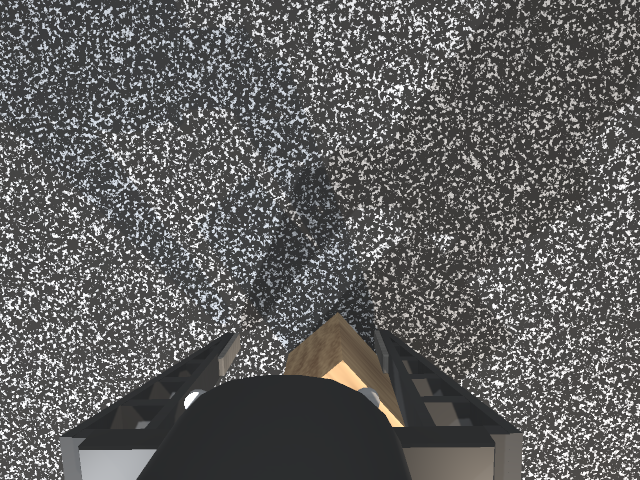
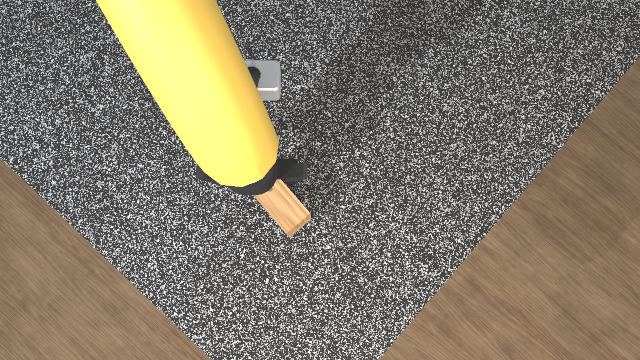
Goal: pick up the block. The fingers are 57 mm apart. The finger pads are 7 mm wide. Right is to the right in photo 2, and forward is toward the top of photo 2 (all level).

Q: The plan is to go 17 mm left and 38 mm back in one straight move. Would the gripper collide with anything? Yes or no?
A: Yes
